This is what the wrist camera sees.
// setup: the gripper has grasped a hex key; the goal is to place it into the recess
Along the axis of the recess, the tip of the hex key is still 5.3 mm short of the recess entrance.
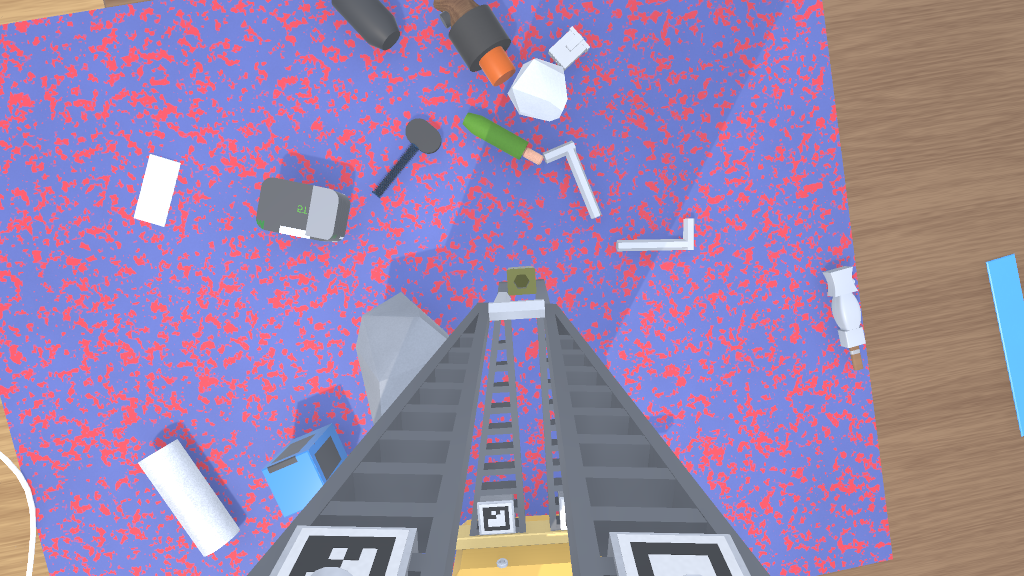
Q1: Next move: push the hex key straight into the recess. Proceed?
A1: Not yet. Move the hex key 7.4 mm right and 6.5 mm up in the image. Then slide it straight in.
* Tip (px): (502, 298)
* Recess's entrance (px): (521, 281)
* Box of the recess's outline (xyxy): [513, 274, 529, 288]
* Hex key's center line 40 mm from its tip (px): (499, 310)
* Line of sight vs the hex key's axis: 6°
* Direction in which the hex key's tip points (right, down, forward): [0.01, -0.08, 1.00]
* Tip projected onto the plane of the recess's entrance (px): (503, 297)
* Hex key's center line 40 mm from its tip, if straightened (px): (499, 310)
